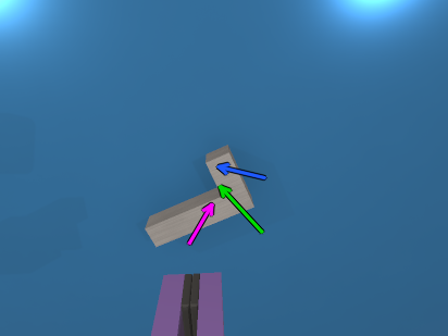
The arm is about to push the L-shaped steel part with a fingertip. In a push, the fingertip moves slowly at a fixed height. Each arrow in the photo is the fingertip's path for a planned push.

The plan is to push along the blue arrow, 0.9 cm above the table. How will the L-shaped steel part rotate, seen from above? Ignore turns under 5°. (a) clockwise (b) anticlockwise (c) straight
b
